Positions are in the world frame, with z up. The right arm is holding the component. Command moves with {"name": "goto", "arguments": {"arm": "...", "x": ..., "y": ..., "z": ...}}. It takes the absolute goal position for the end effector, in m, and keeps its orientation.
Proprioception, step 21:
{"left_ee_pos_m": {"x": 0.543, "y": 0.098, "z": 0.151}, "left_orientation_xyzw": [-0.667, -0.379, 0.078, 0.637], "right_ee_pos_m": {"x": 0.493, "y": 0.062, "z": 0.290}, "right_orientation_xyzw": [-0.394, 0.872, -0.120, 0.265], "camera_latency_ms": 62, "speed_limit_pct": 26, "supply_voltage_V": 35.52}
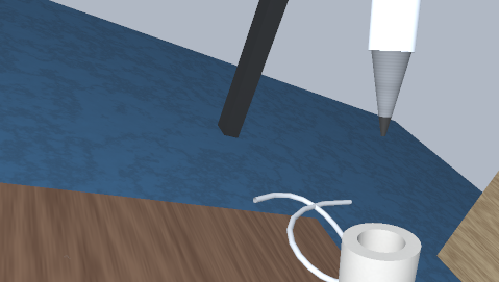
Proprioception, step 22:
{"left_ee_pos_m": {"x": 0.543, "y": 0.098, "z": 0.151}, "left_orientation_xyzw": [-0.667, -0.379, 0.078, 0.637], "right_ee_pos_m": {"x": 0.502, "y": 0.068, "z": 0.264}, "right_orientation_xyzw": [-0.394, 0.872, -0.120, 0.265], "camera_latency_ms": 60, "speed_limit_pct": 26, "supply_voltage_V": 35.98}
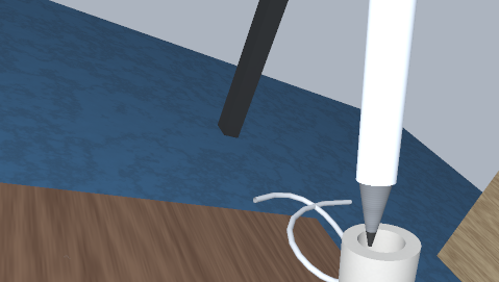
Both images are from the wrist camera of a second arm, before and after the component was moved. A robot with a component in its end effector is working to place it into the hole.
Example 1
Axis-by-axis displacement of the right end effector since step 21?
{"x": 0.009, "y": 0.006, "z": -0.026}

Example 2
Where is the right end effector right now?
{"x": 0.502, "y": 0.068, "z": 0.264}

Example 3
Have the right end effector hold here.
{"name": "goto", "arguments": {"arm": "right", "x": 0.502, "y": 0.068, "z": 0.264}}
